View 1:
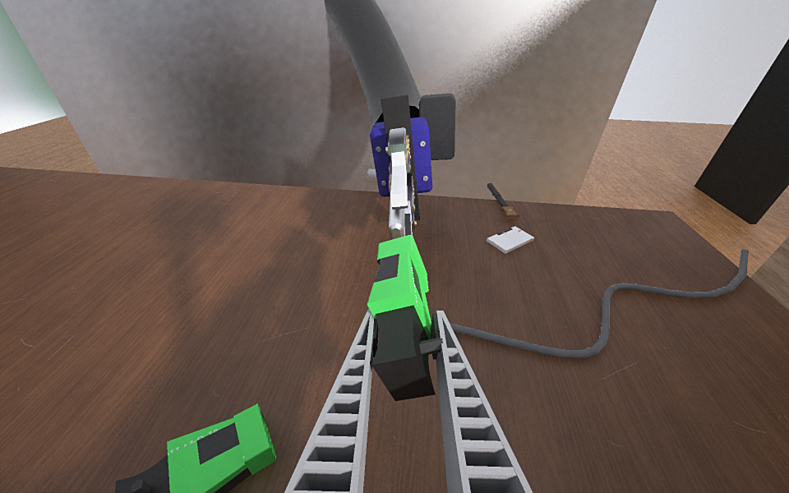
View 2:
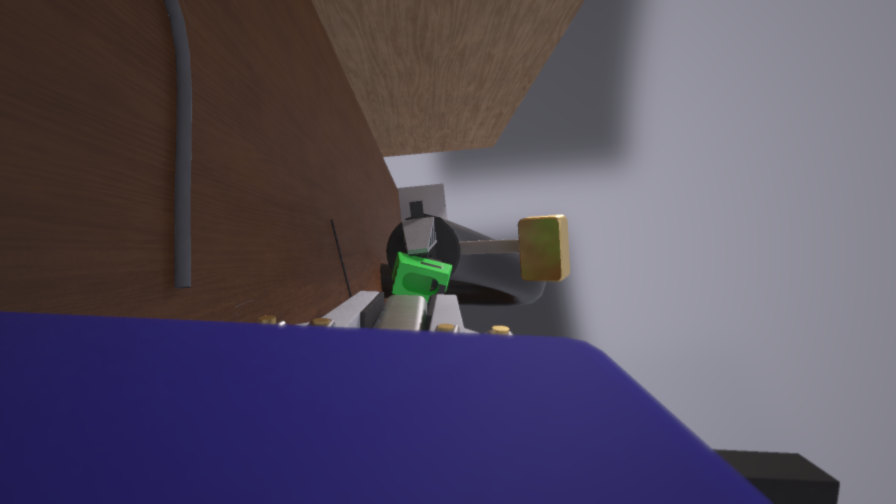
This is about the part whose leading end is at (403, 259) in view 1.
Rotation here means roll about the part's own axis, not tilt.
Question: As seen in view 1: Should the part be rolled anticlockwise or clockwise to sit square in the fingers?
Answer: clockwise
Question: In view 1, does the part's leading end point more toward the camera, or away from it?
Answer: away
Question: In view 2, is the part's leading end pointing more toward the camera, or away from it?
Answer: toward
